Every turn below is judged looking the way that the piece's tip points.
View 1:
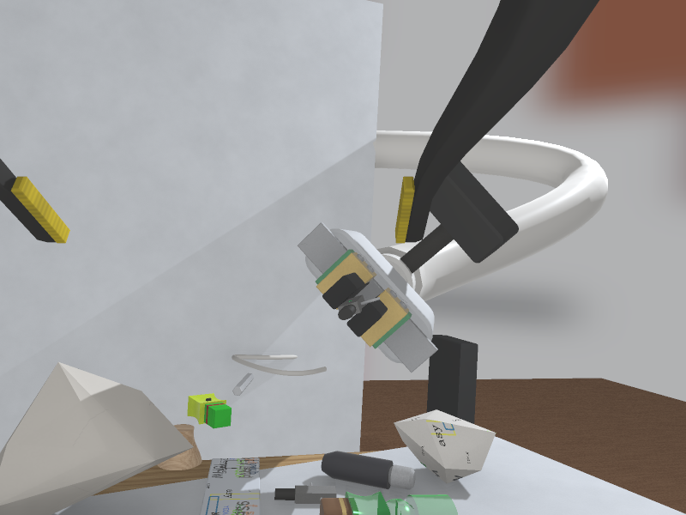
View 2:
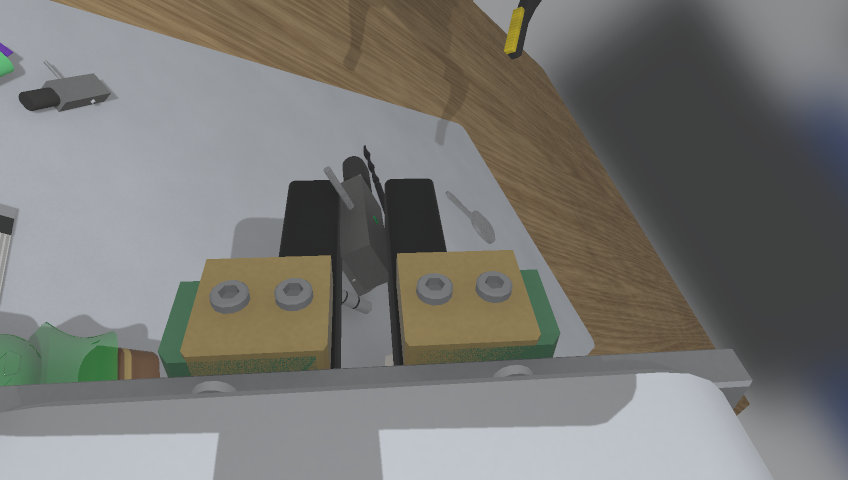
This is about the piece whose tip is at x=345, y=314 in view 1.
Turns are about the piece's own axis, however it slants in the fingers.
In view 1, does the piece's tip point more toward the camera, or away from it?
Toward

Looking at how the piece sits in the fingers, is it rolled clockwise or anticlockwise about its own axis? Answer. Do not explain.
Anticlockwise
